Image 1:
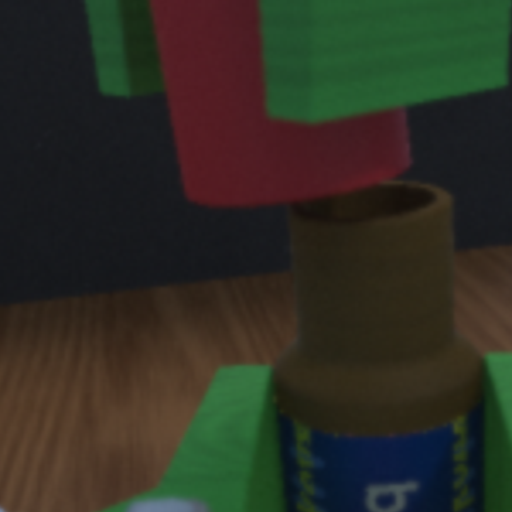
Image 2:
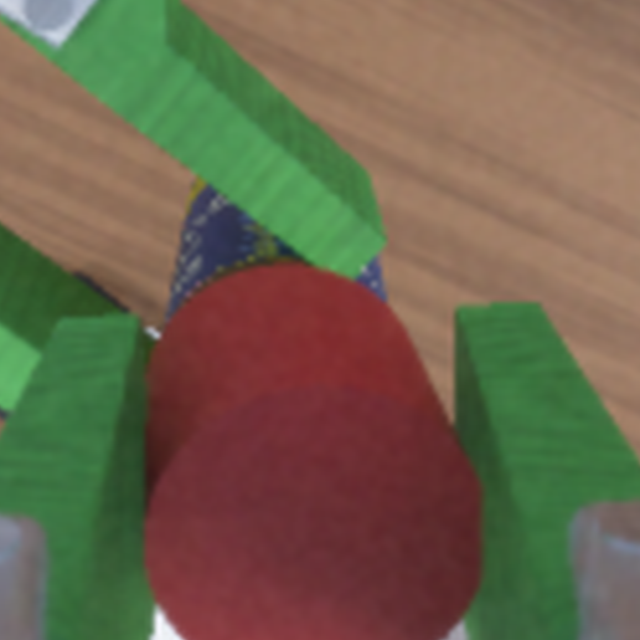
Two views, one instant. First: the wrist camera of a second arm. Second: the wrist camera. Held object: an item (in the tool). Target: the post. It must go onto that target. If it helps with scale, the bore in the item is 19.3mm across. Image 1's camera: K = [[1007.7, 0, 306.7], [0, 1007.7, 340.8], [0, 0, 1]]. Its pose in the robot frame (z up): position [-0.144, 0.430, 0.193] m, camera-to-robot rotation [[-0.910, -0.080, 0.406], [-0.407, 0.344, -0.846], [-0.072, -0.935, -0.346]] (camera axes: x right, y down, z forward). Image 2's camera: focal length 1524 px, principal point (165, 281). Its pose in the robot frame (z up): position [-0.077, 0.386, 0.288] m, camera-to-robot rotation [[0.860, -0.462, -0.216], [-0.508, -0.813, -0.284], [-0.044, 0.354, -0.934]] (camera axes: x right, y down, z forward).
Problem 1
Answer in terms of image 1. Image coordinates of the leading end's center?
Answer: (298, 179)

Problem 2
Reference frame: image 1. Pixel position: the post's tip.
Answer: (369, 200)

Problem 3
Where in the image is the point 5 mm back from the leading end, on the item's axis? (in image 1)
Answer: (291, 130)

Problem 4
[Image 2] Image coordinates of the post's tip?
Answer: (277, 468)

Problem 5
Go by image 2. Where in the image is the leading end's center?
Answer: (282, 394)

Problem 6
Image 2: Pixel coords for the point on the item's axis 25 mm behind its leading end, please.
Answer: (314, 535)

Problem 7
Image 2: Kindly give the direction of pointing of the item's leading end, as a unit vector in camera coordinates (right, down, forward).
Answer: [-0.01, -0.31, 0.95]

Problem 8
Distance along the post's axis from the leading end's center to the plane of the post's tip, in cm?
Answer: 0.4 cm

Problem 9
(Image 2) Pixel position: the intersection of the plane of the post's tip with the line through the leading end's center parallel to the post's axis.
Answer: (282, 375)

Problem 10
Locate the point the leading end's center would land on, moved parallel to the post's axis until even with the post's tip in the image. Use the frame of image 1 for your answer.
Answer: (301, 216)

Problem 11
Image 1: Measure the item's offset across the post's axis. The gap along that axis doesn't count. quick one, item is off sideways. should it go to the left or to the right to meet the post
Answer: to the right

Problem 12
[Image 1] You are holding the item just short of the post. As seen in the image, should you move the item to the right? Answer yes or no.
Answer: Yes

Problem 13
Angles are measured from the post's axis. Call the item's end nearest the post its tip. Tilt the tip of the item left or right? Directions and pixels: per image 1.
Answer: Left

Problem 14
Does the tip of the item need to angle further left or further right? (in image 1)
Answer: Further left

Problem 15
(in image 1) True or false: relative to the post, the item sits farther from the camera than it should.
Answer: False

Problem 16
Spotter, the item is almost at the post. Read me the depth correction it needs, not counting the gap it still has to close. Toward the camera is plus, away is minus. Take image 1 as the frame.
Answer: -5 mm

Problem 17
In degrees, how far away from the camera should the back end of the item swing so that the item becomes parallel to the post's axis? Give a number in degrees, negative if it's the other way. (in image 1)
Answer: -3

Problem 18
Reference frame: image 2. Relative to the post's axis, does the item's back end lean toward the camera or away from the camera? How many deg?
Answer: toward, 2°

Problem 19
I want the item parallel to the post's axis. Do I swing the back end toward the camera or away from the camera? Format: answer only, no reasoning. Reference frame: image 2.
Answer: away

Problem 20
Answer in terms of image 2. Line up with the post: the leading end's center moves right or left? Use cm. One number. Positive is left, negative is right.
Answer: 0.0
